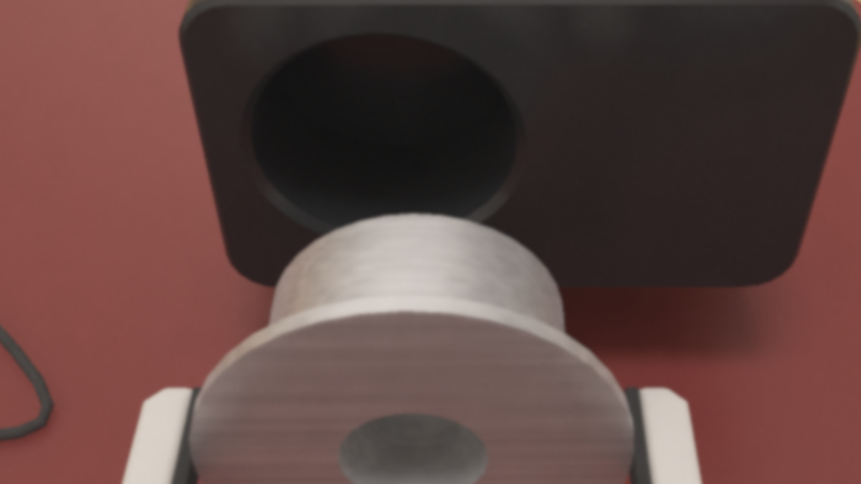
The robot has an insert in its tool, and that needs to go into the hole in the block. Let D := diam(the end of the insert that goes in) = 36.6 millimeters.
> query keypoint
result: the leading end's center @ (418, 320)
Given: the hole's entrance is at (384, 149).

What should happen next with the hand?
Tilt the insert's rear end 2 degrees to the far side, pivoting on its leading end. Shift the insert 5.9 mm left and 6.9 mm to the near side. Then guide it straight in.
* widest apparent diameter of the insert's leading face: 289 px
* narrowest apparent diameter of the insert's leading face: 193 px
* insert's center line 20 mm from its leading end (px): (413, 455)
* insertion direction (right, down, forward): [0.00, -0.67, 0.75]
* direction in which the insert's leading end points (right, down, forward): [-0.01, -0.64, 0.77]
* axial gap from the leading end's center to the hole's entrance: 24.1 mm
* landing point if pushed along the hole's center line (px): (423, 188)
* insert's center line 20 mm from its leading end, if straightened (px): (412, 459)
